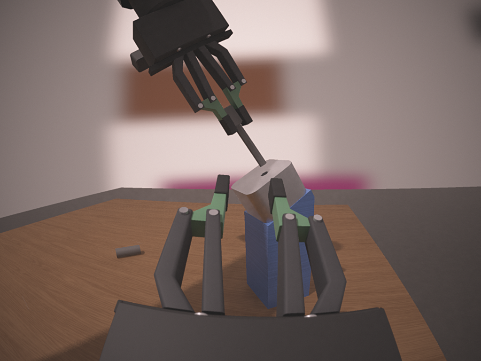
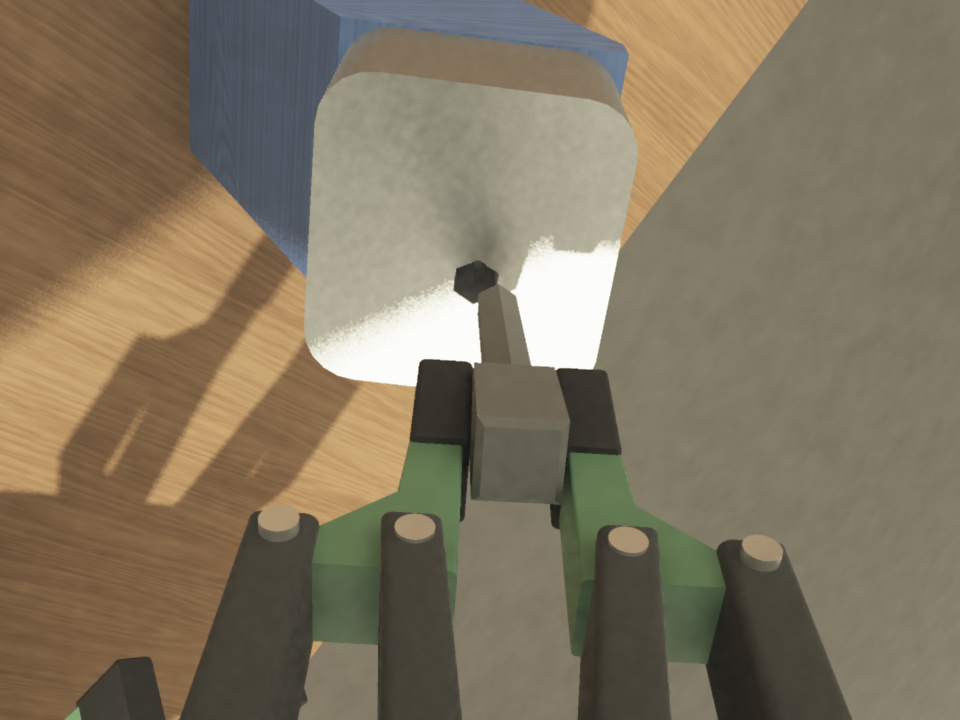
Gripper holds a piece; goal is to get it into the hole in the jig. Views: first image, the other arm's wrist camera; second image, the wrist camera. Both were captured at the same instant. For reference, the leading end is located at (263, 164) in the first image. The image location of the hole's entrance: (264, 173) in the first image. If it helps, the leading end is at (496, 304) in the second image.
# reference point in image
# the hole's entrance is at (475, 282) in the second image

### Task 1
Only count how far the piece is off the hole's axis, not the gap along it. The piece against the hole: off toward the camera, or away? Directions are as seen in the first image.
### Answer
away
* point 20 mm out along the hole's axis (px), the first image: (255, 157)
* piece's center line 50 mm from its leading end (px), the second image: (510, 401)
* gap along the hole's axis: 8.5 mm
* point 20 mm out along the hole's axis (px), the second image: (474, 330)

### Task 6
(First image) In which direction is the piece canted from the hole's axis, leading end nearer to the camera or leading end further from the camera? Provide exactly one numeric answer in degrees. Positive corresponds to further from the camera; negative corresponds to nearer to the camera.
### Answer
-10

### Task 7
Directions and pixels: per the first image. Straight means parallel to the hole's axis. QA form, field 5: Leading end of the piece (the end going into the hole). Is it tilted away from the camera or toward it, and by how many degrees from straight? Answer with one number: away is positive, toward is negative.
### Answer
-10°
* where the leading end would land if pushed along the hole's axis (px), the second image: (496, 285)

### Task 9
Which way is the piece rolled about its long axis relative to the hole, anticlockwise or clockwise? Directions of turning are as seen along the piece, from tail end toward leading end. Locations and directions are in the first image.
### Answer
anticlockwise

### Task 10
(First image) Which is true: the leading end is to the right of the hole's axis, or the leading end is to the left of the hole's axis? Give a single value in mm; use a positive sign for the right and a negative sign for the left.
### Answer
3.9
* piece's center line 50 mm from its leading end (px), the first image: (236, 125)
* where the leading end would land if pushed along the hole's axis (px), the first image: (267, 171)
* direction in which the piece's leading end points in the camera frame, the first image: [0.56, 0.82, 0.10]
